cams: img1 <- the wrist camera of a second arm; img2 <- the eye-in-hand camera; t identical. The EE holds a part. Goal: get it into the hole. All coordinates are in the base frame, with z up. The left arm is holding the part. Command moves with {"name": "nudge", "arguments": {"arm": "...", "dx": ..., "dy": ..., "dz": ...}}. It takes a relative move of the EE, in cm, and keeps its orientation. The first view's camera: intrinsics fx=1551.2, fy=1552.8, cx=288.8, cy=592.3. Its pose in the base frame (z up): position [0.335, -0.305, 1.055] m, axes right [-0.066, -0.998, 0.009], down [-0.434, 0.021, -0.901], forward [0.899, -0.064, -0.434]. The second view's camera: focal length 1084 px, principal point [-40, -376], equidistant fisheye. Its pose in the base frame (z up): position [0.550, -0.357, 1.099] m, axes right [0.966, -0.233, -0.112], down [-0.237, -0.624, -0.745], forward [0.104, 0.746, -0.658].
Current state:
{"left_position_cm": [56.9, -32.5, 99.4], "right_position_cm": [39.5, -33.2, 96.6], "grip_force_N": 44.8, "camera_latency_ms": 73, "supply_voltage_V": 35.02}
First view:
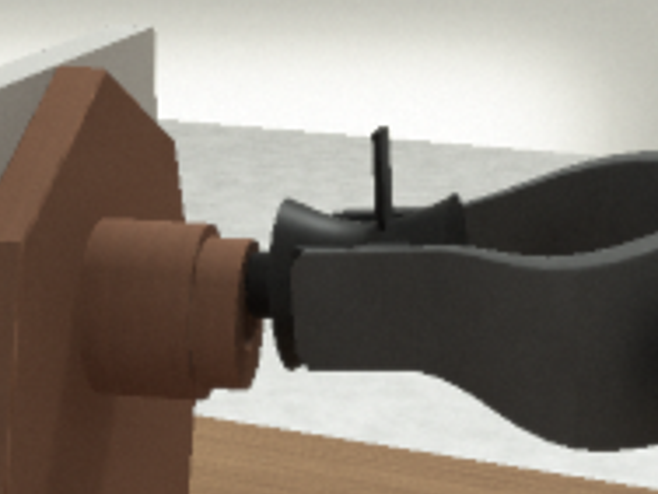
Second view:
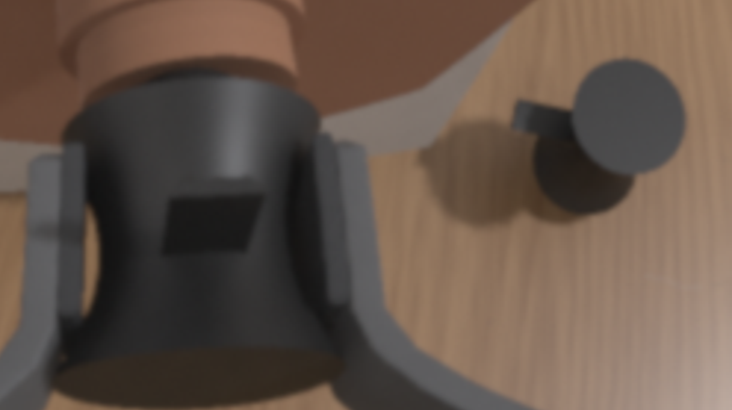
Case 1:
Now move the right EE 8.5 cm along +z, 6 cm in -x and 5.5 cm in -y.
{"name": "nudge", "arguments": {"arm": "right", "dx": -6.0, "dy": -5.5, "dz": 8.5}}

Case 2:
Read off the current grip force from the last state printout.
44.8 N

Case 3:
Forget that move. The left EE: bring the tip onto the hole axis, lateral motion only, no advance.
{"name": "nudge", "arguments": {"arm": "left", "dx": 0.0, "dy": 0.0, "dz": -0.5}}
